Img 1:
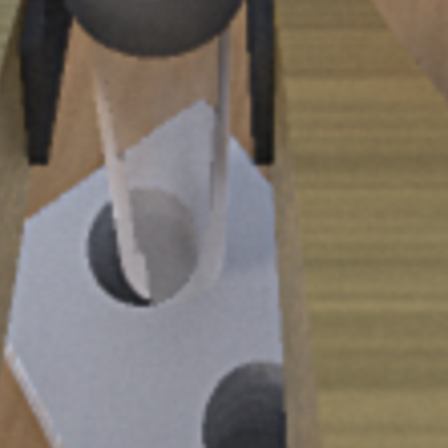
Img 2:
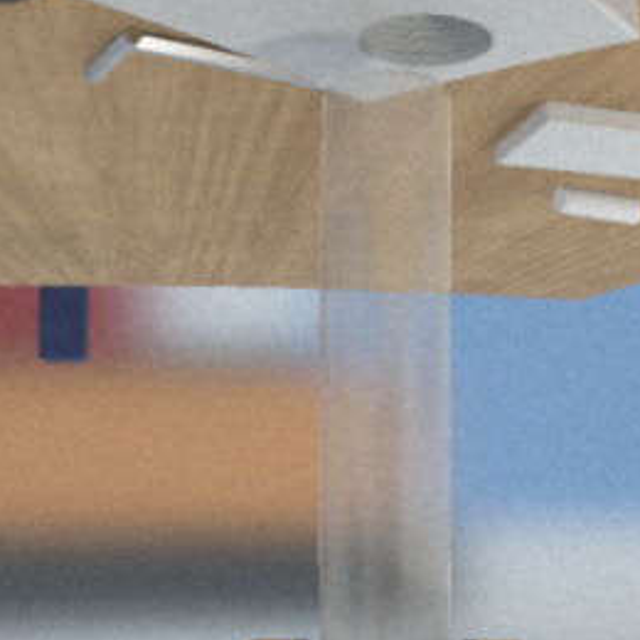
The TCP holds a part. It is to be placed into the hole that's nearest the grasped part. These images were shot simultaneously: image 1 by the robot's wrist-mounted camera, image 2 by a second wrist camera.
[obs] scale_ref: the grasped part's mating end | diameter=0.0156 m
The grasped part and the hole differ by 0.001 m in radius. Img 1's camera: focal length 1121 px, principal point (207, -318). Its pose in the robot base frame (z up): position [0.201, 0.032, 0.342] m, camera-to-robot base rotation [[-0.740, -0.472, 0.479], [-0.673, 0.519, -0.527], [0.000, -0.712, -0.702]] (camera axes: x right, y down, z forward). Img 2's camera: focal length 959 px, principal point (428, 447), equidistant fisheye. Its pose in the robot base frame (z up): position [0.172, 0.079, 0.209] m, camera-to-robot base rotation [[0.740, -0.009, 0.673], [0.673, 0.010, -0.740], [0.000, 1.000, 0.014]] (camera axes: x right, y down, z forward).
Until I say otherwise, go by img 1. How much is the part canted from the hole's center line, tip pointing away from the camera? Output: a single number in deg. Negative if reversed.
0
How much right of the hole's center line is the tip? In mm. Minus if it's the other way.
4
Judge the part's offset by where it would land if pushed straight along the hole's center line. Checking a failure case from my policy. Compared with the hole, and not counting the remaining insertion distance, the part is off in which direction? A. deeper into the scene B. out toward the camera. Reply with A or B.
B
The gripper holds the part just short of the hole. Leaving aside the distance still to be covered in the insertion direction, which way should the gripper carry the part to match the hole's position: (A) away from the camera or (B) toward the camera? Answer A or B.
A
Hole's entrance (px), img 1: (143, 244)
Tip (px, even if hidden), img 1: (172, 249)
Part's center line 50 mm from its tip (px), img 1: (163, 96)
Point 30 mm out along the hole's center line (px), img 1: (134, 165)
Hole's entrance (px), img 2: (425, 42)
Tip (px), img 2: (386, 89)
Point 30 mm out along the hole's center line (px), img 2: (425, 268)
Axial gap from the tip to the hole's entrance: 8 mm
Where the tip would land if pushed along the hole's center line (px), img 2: (387, 31)
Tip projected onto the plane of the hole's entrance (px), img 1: (174, 268)
